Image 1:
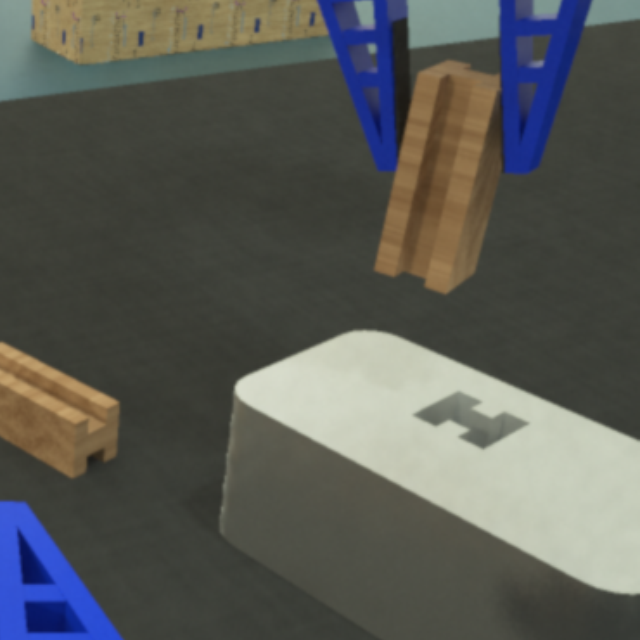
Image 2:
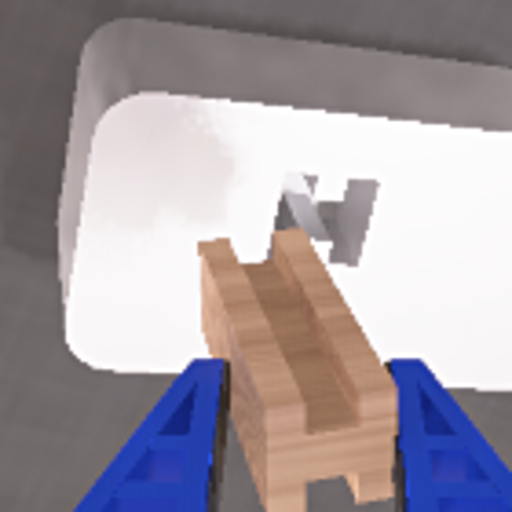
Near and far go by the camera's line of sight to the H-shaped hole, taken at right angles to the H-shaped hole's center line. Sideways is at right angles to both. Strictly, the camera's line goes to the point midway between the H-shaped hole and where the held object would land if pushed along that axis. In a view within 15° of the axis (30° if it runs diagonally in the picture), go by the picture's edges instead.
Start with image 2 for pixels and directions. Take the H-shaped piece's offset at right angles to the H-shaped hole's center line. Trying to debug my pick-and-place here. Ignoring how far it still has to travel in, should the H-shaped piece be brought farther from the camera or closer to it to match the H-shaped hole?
Farther

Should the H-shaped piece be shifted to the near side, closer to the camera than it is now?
No

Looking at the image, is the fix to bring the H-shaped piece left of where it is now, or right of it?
The fix is to bring it right.

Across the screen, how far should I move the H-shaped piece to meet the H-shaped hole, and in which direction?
13.1 mm to the right

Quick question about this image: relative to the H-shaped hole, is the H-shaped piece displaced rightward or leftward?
It's displaced leftward.

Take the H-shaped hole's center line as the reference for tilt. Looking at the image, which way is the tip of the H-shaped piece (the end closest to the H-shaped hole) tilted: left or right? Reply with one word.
left

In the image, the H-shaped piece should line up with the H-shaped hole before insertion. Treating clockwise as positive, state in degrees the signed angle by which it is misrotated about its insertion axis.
-12°

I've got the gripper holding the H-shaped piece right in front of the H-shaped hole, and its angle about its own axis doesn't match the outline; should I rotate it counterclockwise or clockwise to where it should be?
Rotate it 12° clockwise.

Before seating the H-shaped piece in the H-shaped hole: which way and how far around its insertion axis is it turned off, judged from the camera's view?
counterclockwise 12°
